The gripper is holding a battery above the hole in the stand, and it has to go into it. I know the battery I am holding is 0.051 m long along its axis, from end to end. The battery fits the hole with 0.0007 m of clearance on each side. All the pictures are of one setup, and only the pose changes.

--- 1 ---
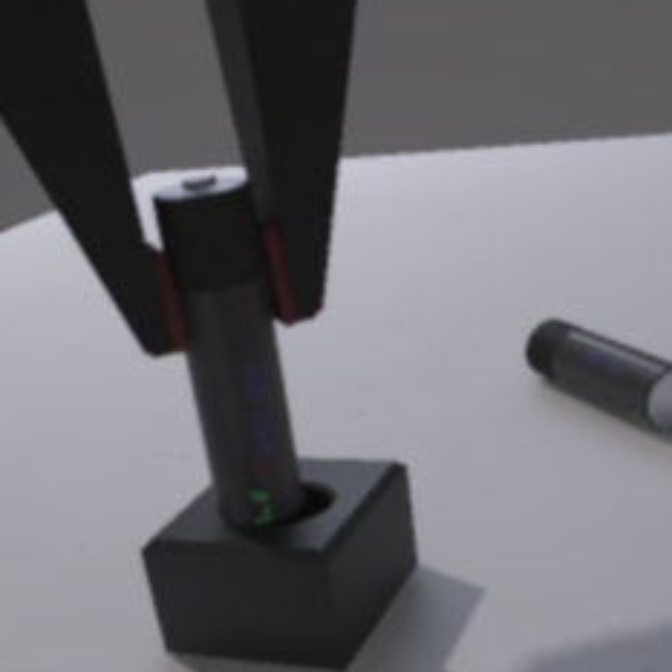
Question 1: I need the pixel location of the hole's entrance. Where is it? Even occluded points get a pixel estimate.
(285, 503)
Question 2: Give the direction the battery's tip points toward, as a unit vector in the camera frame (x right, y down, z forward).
[0.13, 0.85, 0.51]

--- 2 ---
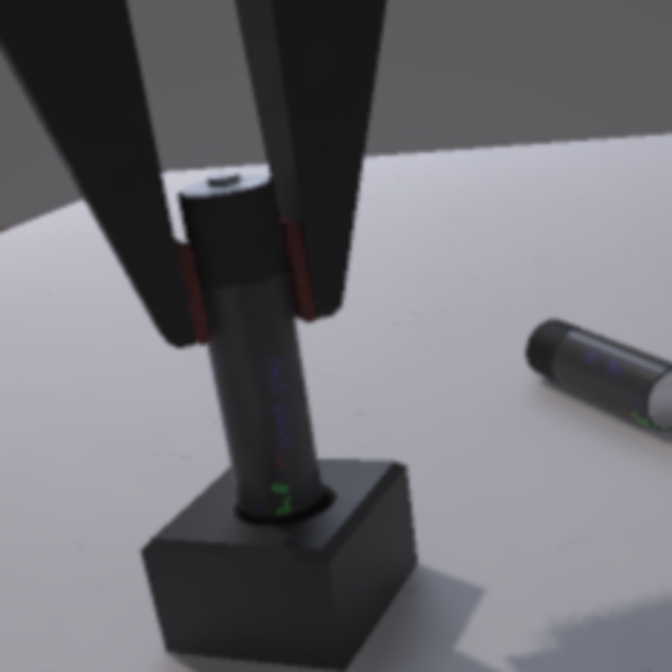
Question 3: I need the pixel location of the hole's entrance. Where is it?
(285, 503)
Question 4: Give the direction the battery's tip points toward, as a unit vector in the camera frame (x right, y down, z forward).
[0.13, 0.85, 0.51]

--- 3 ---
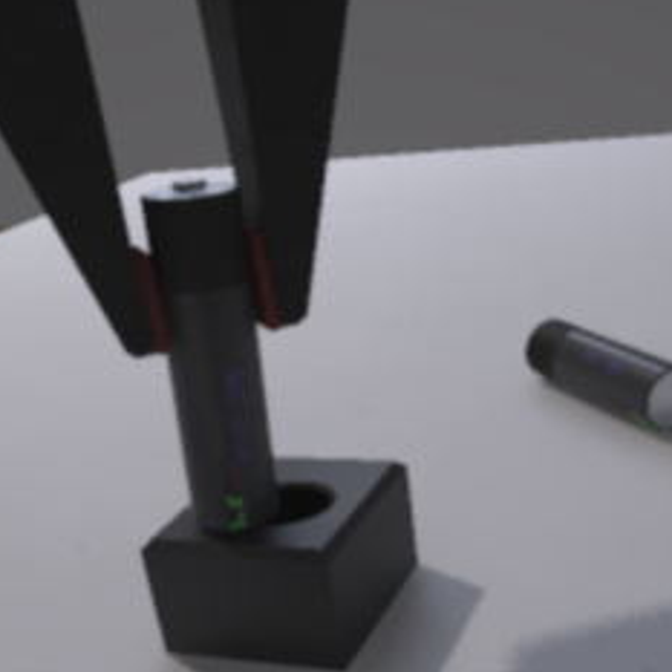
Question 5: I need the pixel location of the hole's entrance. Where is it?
(285, 503)
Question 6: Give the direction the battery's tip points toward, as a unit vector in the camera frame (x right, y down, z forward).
[0.08, 0.87, 0.50]

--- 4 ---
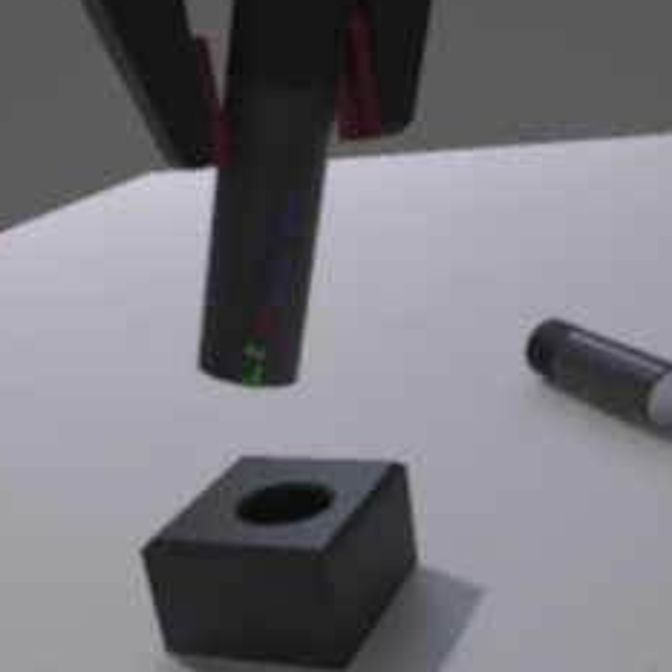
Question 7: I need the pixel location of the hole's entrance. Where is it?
(285, 503)
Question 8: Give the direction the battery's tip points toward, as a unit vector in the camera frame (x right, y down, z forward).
[-0.16, 0.89, 0.44]

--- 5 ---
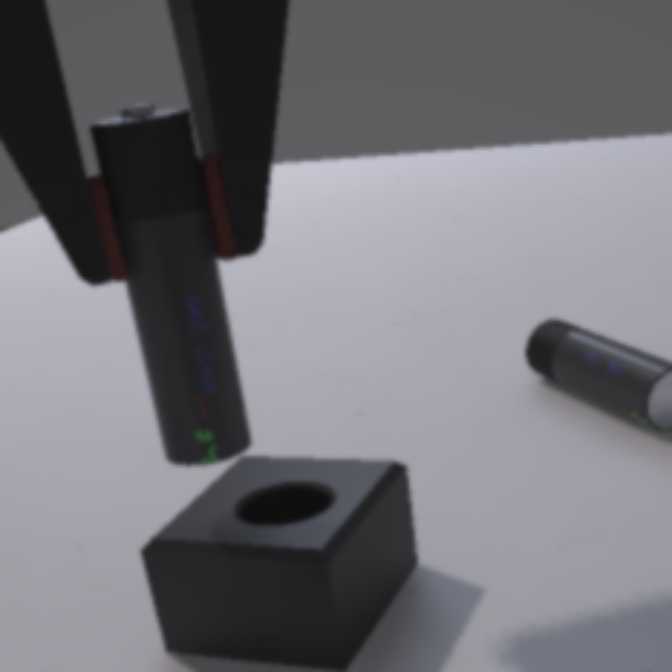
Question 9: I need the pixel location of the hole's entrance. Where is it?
(285, 503)
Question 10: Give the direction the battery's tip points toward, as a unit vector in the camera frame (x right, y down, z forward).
[0.14, 0.87, 0.47]

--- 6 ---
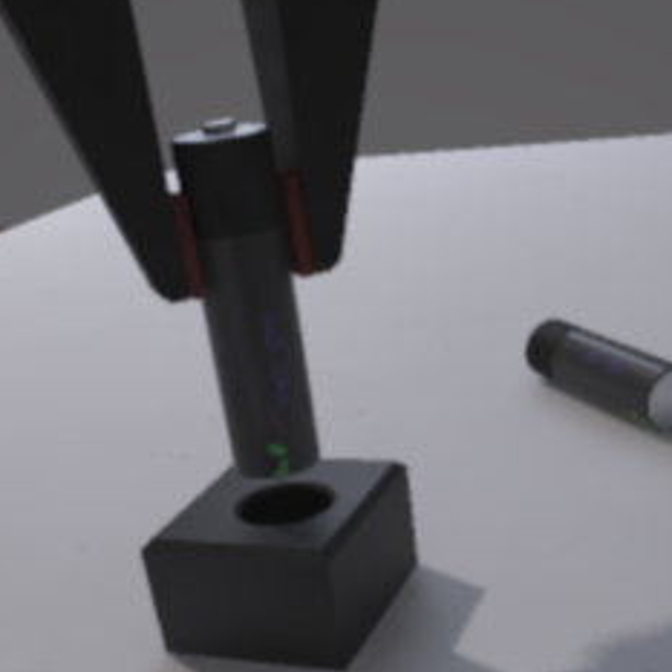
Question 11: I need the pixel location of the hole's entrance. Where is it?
(285, 503)
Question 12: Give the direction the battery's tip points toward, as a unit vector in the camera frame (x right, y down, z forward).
[0.13, 0.85, 0.51]

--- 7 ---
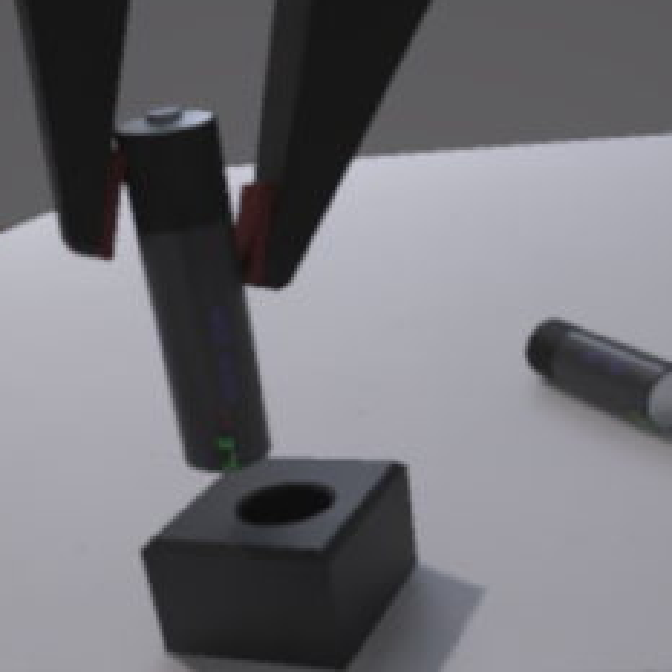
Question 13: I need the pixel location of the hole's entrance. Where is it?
(285, 503)
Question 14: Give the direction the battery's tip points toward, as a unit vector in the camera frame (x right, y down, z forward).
[0.11, 0.82, 0.56]

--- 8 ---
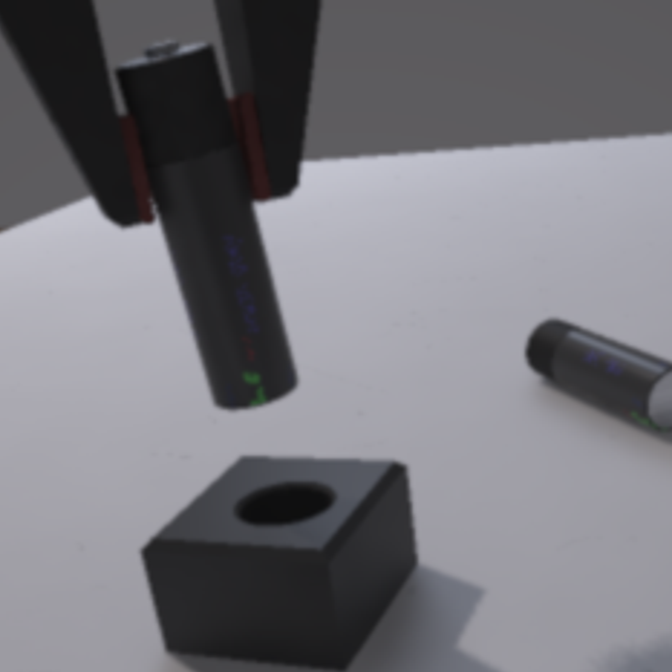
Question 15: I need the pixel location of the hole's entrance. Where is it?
(285, 503)
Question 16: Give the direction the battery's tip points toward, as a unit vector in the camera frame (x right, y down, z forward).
[0.22, 0.83, 0.51]
